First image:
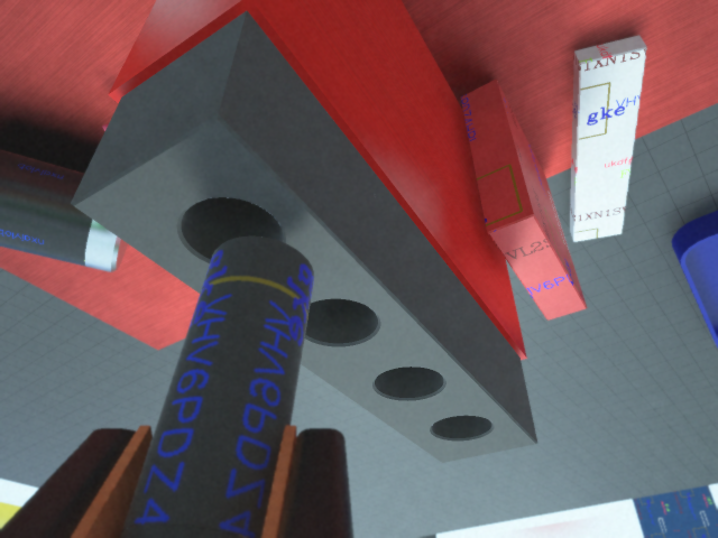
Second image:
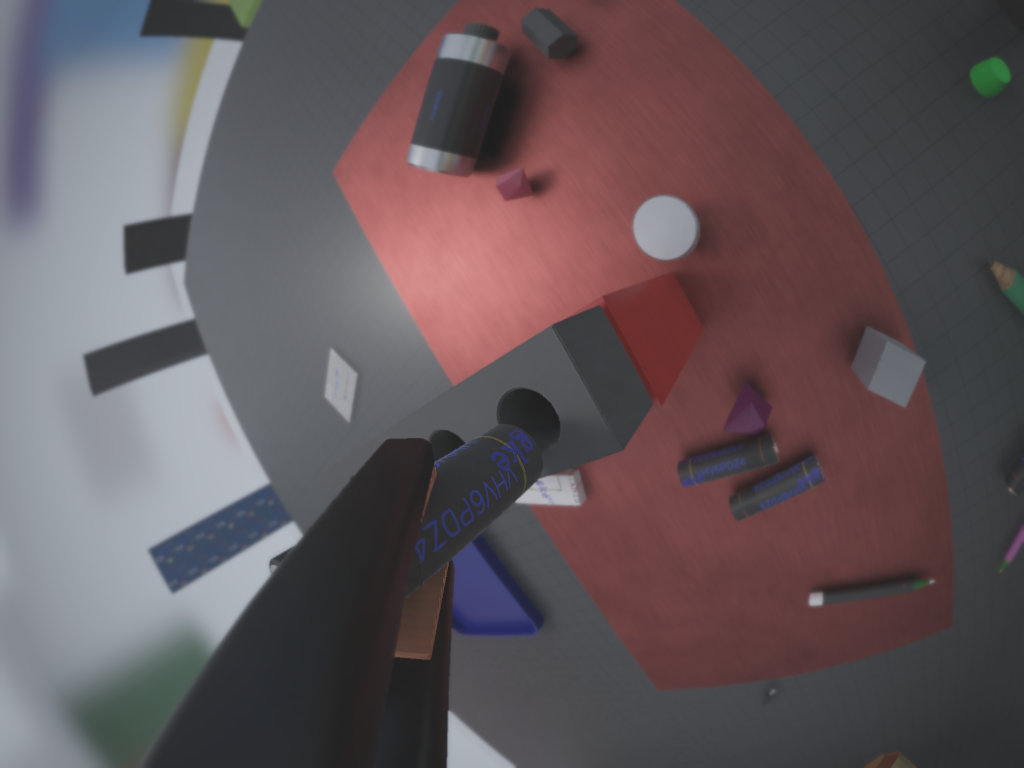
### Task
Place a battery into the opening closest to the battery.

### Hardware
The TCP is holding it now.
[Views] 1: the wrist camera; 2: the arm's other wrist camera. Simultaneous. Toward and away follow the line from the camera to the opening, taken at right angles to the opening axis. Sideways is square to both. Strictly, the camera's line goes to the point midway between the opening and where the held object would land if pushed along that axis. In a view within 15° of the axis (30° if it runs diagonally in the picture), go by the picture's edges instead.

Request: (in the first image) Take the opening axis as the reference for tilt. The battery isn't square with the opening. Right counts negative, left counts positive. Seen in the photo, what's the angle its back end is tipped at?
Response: 4.1°

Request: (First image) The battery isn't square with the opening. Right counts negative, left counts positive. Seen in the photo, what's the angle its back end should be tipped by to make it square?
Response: -4.1°

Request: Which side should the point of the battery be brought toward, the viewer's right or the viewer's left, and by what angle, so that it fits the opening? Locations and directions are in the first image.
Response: The viewer's left, 4.1°

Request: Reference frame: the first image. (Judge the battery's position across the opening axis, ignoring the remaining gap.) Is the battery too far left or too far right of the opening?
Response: right
